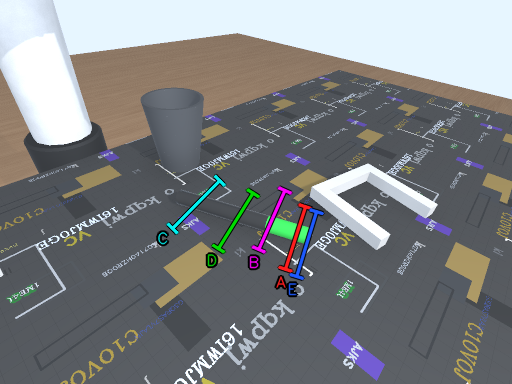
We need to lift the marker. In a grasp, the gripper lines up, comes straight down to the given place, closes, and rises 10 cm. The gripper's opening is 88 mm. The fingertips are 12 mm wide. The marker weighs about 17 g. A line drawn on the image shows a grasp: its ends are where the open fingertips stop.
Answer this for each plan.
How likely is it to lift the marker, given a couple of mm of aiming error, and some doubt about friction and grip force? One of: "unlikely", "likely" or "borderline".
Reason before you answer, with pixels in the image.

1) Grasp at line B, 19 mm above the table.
Open fingertips: (258, 249) and (284, 190)
Way in: clear.
Between the pads: nothing. They close 3 mm short of it.
Answer: unlikely
